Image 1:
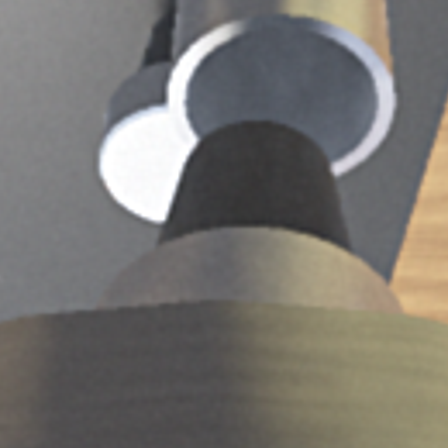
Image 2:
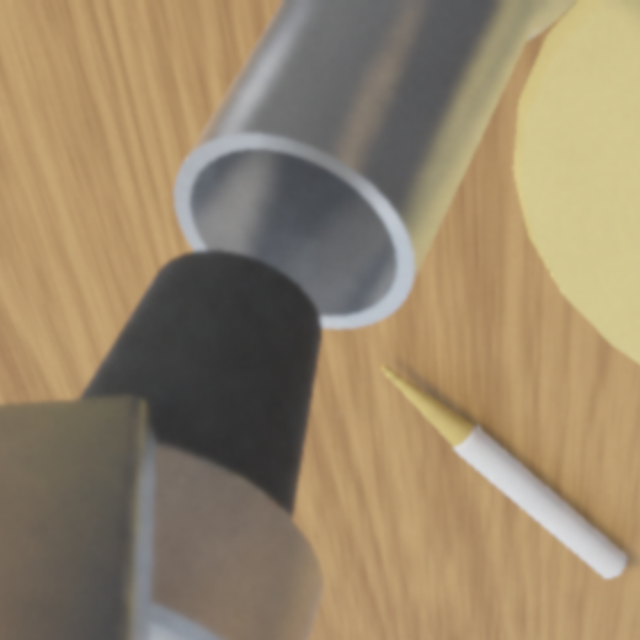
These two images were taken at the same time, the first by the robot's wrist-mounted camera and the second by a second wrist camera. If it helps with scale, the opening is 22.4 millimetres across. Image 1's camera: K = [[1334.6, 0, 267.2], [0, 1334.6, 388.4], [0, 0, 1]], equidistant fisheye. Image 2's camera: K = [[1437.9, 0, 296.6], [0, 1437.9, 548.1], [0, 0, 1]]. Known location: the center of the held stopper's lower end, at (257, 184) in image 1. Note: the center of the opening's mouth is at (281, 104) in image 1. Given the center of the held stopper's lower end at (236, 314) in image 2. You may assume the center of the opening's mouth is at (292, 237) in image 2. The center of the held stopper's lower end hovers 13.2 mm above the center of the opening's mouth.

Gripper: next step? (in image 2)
Tilt the held stopper's back end 6° left and 3° farther from the camera, pivoting on its tip. Move the held stopper 1.2 mm right and 2.3 mm farther from the camera. Then push it straight in.
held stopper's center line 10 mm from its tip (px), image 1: (254, 243)
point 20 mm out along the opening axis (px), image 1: (280, 228)
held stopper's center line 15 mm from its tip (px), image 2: (190, 439)
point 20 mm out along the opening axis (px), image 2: (212, 385)
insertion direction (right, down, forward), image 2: [0.37, -0.80, 0.48]
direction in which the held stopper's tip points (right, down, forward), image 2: [0.25, -0.82, 0.51]
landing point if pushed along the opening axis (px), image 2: (288, 218)
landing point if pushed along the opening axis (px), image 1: (258, 105)
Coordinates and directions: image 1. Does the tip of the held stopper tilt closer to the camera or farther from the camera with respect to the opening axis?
farther
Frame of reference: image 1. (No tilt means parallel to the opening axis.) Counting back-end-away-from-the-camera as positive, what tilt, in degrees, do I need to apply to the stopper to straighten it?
7 degrees
